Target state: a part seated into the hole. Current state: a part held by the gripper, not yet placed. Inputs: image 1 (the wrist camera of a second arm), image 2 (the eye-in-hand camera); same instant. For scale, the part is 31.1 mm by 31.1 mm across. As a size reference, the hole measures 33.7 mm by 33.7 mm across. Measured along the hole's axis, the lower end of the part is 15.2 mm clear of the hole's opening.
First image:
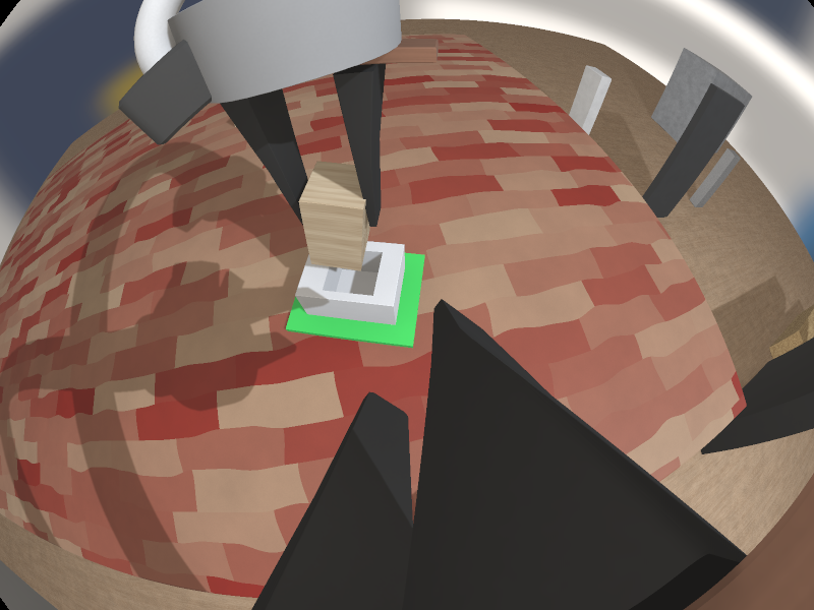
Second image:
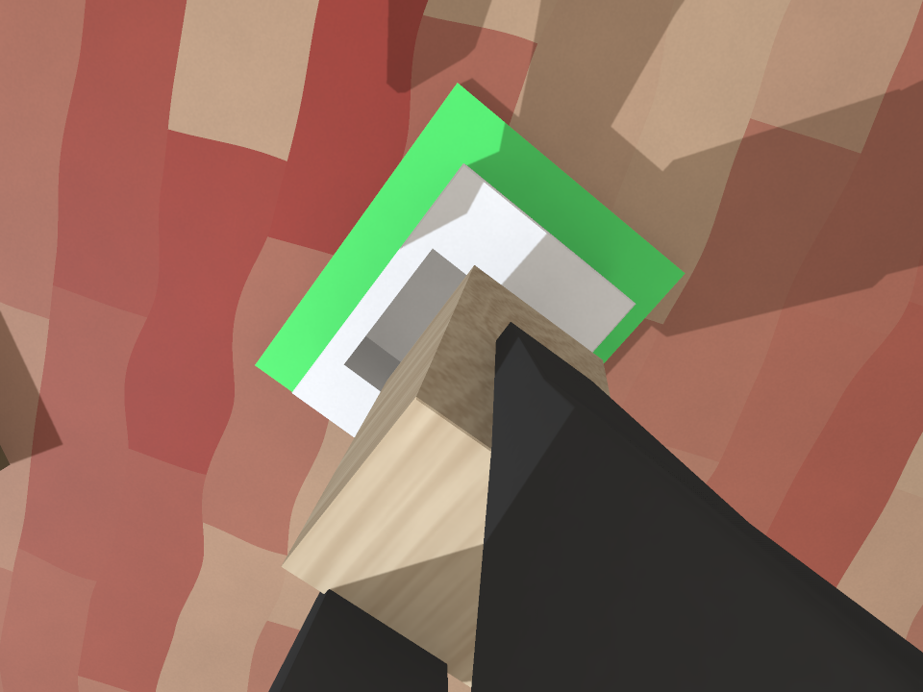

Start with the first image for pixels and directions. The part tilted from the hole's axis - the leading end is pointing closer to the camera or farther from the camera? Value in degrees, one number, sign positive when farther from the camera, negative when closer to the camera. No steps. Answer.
4

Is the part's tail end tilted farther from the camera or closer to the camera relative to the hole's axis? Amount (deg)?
closer, 4°

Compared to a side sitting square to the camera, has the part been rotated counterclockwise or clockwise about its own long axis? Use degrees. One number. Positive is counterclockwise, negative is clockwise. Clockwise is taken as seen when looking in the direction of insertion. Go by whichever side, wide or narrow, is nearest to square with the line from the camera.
-15

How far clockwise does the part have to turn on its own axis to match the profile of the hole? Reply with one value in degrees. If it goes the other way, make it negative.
2

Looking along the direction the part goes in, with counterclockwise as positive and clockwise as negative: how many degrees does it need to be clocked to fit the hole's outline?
-2°

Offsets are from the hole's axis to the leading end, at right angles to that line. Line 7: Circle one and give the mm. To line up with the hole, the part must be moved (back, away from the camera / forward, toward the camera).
Forward, toward the camera, 9 mm

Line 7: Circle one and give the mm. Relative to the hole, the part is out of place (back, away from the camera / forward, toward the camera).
Back, away from the camera, 9 mm

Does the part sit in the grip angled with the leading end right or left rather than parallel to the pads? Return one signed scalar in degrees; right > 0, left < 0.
-11
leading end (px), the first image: [341, 247]
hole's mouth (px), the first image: [352, 270]
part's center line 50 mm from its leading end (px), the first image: [338, 189]
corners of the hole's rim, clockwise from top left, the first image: [335, 248], [382, 252], [373, 295], [322, 290]
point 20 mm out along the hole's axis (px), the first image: [347, 252]
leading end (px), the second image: [491, 370]
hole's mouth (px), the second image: [446, 353]
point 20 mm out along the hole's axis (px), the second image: [440, 382]
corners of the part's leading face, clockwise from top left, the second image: [474, 264], [602, 359], [506, 462], [387, 380]
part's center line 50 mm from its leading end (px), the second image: [456, 534]
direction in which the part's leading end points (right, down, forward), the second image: [0.14, -0.38, 0.91]
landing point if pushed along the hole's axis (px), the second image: [490, 349]
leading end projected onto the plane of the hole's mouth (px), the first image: [345, 260]
